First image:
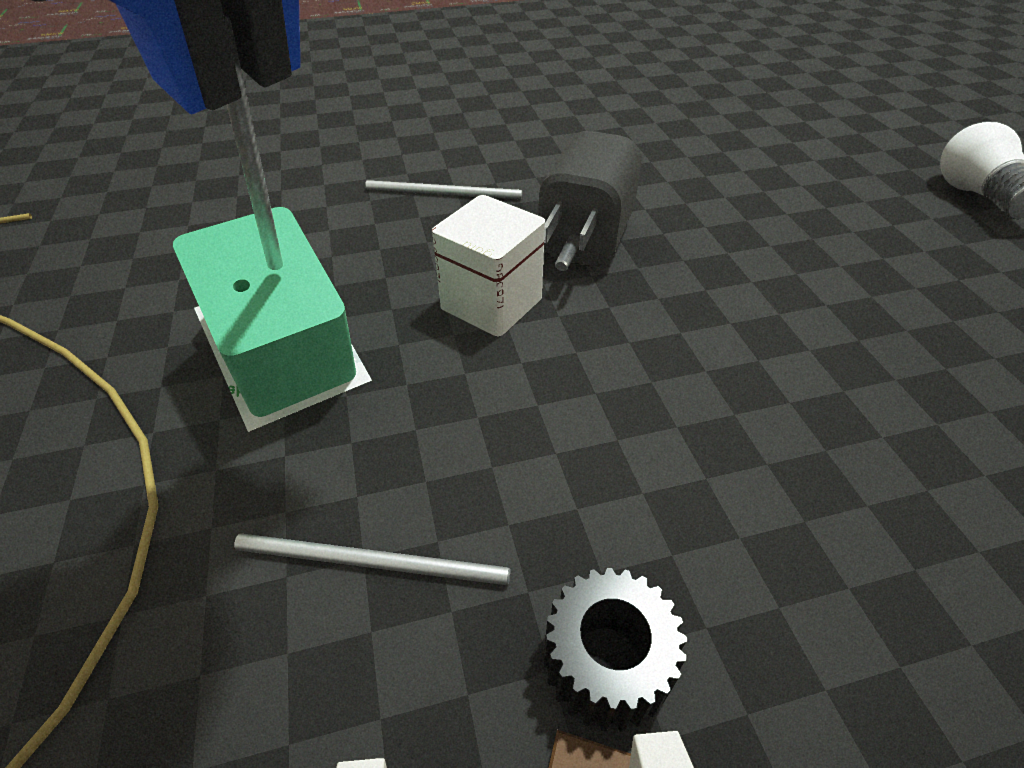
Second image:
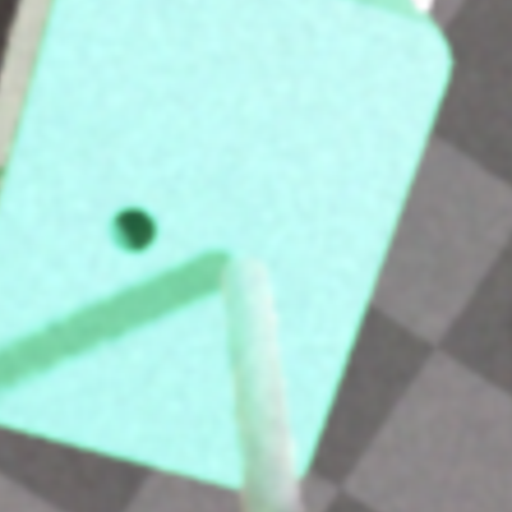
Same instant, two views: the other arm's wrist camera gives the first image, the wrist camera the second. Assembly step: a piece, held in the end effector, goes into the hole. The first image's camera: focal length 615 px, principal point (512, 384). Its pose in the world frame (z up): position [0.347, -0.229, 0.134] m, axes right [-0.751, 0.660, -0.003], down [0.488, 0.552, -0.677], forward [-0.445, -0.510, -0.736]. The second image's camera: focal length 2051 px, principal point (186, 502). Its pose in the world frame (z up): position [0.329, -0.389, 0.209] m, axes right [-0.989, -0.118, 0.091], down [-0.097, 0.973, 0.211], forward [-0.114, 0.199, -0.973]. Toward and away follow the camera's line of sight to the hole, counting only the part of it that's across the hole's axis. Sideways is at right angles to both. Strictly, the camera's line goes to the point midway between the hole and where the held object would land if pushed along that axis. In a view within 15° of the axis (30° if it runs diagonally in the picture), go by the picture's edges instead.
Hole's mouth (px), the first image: (241, 285)
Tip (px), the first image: (275, 264)
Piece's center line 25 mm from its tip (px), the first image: (259, 198)
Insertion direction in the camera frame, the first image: [-0.12, 0.52, 0.85]
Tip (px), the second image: (243, 275)
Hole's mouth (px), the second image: (133, 230)
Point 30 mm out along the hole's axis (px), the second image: (133, 352)
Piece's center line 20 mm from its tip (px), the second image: (256, 380)
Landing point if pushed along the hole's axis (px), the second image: (241, 262)
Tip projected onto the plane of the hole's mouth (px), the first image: (278, 273)
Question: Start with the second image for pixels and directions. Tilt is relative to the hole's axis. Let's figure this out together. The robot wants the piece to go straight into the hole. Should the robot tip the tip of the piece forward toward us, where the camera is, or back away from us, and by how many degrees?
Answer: Back away from us, 6 degrees.
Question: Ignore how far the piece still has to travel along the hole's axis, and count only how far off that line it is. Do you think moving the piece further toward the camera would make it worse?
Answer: No
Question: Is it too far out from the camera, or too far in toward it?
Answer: Too far out from the camera, 3.7 mm.
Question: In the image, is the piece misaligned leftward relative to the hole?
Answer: No
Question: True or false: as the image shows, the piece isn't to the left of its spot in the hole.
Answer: True
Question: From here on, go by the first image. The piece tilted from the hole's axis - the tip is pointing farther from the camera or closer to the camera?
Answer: Farther
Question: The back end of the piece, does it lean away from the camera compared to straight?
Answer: No
